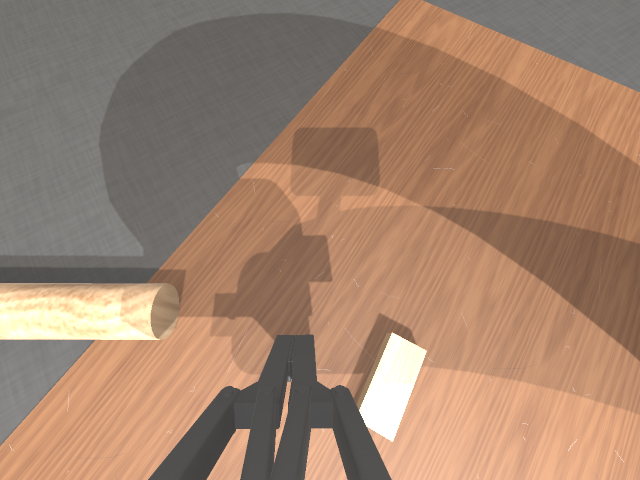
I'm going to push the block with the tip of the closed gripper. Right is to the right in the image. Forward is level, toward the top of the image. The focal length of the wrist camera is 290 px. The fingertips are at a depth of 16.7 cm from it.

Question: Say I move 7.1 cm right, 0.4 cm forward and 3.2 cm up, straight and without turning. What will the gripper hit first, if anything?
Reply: Nothing
